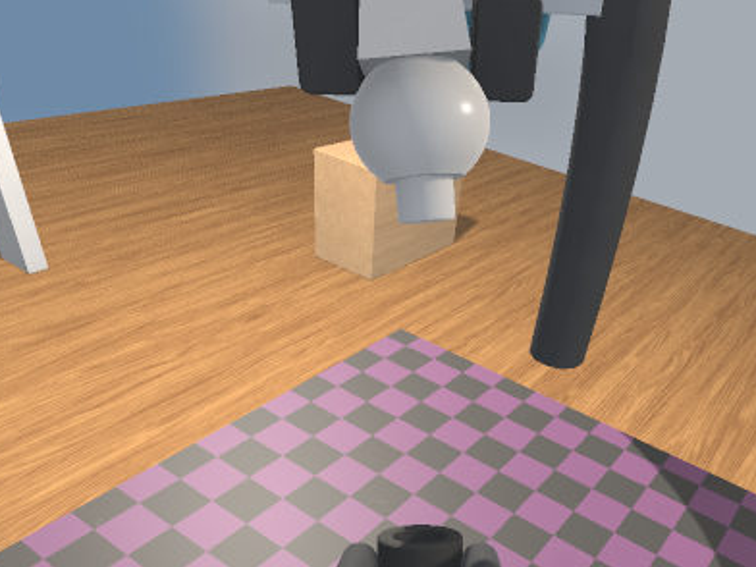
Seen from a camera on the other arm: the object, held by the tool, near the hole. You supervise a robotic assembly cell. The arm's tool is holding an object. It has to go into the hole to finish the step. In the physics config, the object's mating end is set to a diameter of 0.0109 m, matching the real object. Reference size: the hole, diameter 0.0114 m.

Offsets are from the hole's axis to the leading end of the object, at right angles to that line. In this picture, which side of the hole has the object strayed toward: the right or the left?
It has strayed toward the right.
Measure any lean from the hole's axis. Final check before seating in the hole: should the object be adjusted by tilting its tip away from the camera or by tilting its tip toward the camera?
It should be adjusted by tilting its tip 9° toward the camera.
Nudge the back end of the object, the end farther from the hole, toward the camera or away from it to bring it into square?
Away from it
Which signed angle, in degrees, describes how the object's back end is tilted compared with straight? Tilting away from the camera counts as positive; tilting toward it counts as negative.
-9°
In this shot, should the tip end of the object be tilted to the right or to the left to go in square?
It should be tilted to the left.
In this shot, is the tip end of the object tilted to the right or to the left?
It's tilted to the right.
